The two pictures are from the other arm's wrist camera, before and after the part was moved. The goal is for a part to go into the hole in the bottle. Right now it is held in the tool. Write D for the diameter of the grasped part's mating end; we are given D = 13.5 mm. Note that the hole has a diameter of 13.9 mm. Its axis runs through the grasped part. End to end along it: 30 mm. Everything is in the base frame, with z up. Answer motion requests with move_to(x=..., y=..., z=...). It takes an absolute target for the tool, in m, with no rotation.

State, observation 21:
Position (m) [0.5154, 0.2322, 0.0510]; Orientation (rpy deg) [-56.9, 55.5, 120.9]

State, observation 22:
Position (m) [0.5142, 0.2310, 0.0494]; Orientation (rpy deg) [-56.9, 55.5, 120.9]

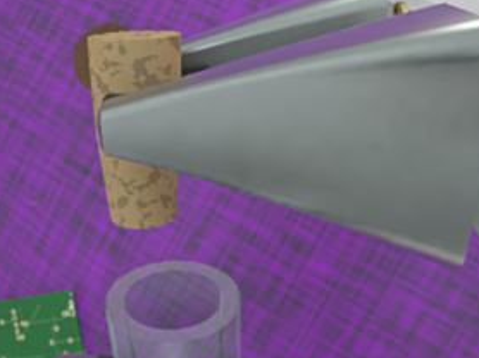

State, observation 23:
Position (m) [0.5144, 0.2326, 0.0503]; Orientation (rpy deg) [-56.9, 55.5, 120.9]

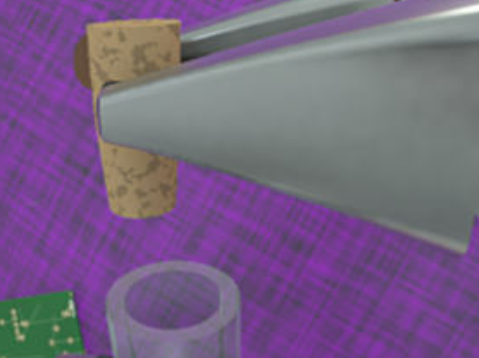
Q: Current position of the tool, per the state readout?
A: [0.5144, 0.2326, 0.0503]
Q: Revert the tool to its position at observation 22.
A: move_to(x=0.5142, y=0.2310, z=0.0494)
